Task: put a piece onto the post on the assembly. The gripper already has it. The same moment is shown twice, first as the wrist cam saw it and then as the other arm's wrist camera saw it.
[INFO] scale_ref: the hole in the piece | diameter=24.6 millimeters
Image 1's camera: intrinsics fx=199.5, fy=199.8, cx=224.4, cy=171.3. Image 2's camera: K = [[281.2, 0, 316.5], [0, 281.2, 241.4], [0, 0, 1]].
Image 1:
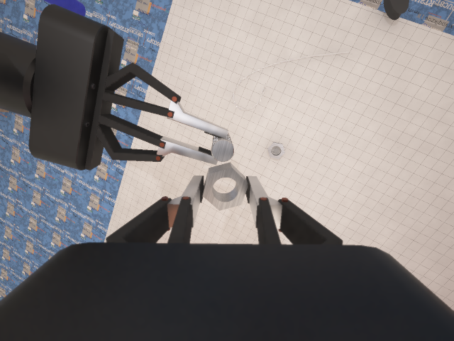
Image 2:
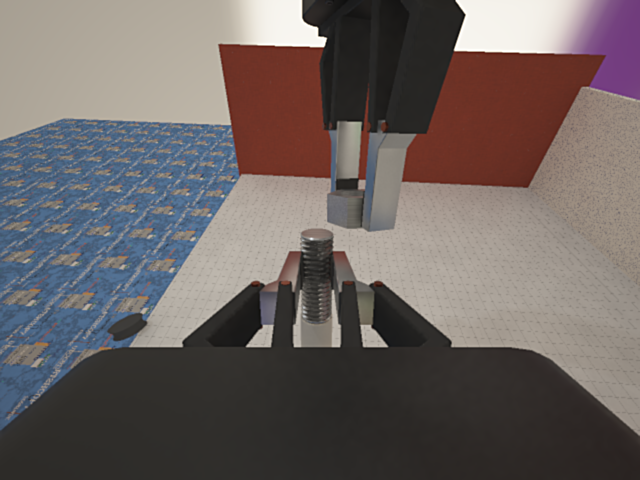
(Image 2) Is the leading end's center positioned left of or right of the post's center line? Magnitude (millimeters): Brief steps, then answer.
Leading end at x=357, y=221, post at x=316, y=233
Gap along the axis ≈ 5.0 mm
Pushed straight on, it lands at x=356, y=228
Its miss has a component of 39.8 px right
Scale that way ≈ 1.41 px/mm
Offset = 39.8 / 1.41 = 28.2 mm
So: Right, 28.2 mm
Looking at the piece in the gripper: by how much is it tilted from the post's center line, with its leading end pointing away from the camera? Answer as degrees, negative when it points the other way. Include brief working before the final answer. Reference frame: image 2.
If it were straight, the piece would be seen about 74° from end-on
It's seen about 76° from end-on
Its tail end leans 76 - 74 = 2° away from the camera, so its leading end points towards the camera
So: -2
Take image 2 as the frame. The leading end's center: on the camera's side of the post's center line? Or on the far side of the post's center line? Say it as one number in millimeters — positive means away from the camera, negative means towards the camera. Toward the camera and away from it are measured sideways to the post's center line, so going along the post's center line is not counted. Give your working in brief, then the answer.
Leading end at x=357, y=221, post at x=316, y=233
Gap along the axis ≈ 5.0 mm
Pushed straight on, it lands at x=356, y=228
Its miss has a component of 6.3 px away from the camera
Scale that way ≈ 0.44 px/mm
Offset = 6.3 / 0.44 = 14.3 mm
So: 14.3
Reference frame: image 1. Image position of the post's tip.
x=222, y=151
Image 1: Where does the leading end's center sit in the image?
x=224, y=182
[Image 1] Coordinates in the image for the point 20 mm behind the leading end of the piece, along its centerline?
x=225, y=189
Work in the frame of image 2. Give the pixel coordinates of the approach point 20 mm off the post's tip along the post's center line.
x=317, y=204
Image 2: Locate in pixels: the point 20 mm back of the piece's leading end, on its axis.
x=358, y=193
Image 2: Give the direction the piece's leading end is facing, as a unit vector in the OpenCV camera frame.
[0.01, 0.95, 0.32]
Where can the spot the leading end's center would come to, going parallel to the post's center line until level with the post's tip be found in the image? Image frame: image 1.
x=224, y=180
